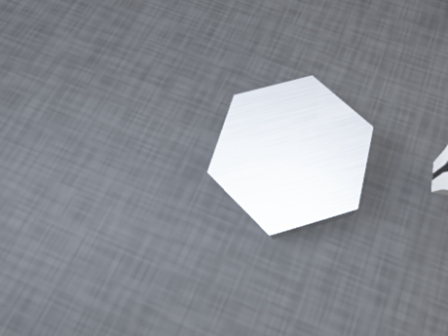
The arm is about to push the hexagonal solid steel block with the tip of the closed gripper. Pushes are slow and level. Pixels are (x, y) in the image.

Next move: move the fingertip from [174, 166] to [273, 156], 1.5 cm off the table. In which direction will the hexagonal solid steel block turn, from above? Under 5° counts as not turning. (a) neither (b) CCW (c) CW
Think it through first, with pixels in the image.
In the image, it goes mostly right.
The center of mass is at [292, 155].
The push's line passes through the center of mass.
Pushing right, through the center of mass, slides it with almost no turn.
Answer: a
